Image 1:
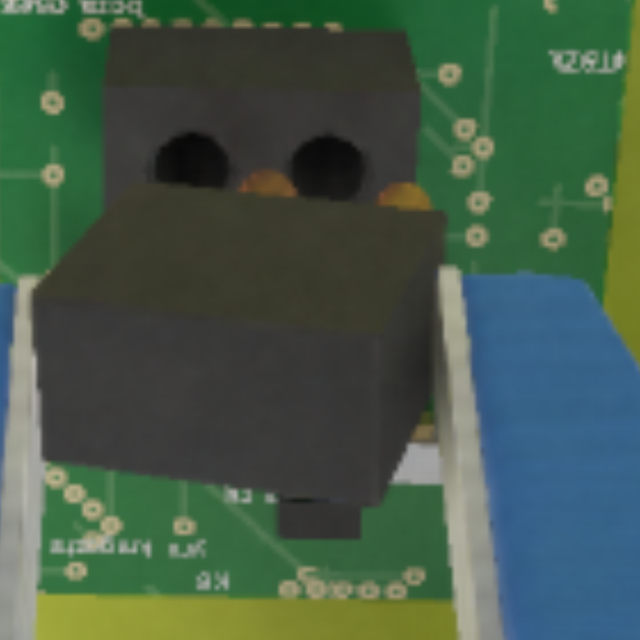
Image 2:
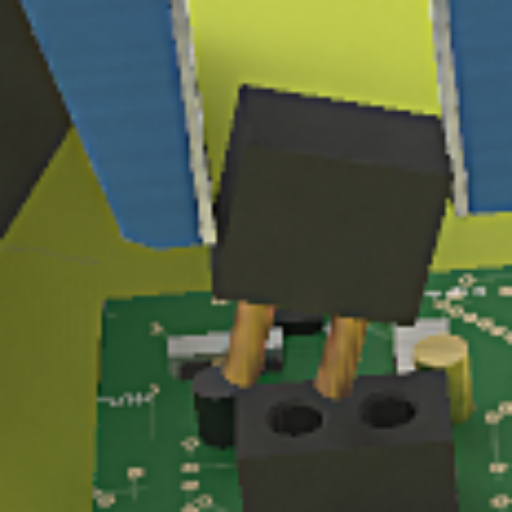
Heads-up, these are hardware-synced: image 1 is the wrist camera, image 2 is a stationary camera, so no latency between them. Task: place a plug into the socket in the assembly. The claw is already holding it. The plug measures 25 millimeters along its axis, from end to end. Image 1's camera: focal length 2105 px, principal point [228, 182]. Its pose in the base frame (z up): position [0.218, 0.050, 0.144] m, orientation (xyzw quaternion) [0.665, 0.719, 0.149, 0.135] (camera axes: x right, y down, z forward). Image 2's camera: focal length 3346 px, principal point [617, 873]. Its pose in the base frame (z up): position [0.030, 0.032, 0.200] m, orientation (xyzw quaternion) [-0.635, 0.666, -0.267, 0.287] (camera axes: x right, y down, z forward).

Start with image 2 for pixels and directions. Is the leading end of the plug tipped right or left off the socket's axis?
left
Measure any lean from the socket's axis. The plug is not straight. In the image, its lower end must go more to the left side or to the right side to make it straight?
right
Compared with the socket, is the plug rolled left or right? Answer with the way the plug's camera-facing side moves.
right
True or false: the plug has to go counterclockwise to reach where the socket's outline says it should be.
False.
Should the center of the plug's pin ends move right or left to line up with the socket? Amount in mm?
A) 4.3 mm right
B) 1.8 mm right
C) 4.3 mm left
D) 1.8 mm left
A
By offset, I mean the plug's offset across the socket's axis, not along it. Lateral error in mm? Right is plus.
-4.3 mm
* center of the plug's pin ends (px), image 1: [336, 201]
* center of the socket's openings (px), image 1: [259, 172]
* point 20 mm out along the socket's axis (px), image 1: [266, 328]
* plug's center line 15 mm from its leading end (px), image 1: [262, 310]
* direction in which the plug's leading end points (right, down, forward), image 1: [0.30, -0.37, 0.88]
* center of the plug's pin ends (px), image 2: [287, 381]
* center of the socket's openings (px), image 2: [342, 412]
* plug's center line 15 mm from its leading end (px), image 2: [322, 234]
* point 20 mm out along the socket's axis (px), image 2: [318, 214]
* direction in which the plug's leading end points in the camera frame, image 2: [-0.26, 0.71, 0.66]
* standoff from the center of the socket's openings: 3.7 mm
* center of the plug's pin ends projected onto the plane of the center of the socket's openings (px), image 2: [292, 416]
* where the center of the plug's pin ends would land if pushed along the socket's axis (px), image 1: [333, 176]
